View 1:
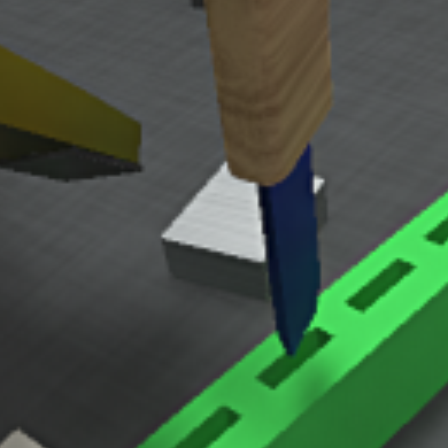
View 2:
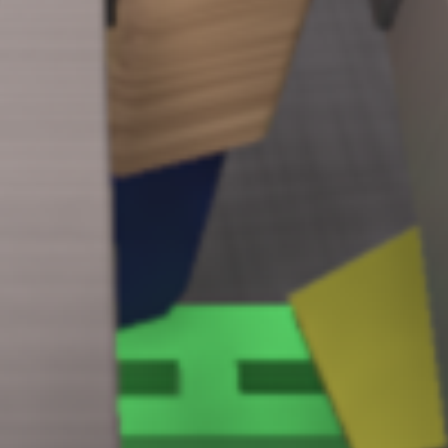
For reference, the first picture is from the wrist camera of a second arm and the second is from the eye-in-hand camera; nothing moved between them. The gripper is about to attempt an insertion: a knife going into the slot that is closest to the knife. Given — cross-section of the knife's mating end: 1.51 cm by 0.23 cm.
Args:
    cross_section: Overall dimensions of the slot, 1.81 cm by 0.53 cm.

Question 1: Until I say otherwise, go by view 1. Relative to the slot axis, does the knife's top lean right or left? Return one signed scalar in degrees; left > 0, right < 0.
-1

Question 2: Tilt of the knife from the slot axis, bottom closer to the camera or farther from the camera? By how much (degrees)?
Farther, 7°

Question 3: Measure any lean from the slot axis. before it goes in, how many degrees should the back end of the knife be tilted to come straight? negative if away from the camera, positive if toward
-7°

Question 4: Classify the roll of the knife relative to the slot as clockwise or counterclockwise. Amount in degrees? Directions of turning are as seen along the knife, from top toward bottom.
Counterclockwise, 19°

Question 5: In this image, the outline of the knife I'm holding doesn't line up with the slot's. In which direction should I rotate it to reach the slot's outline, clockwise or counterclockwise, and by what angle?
Clockwise, 19°.

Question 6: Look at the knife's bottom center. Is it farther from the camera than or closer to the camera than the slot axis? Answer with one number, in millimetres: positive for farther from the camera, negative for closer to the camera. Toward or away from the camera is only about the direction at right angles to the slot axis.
-4

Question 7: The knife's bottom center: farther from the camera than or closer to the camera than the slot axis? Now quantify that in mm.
Closer, 4 mm
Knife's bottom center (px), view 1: (302, 333)
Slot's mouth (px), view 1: (295, 356)
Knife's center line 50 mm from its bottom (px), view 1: (281, 127)
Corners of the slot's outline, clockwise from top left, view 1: (254, 378), (316, 325), (335, 336), (273, 390)
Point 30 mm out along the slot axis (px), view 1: (278, 238)
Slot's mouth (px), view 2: (120, 377)
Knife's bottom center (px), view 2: (128, 324)
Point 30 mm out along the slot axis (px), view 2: (128, 297)
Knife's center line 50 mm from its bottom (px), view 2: (177, 118)
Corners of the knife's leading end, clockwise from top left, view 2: (90, 332), (163, 310), (166, 317), (92, 339)
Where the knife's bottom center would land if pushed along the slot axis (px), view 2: (126, 349)
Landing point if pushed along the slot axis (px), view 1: (307, 369)

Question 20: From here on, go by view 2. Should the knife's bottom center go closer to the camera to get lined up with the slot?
Yes

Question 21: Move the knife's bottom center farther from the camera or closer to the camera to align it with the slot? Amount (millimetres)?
Closer, 4 mm

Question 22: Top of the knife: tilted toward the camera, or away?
Away

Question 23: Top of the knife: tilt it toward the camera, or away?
Toward
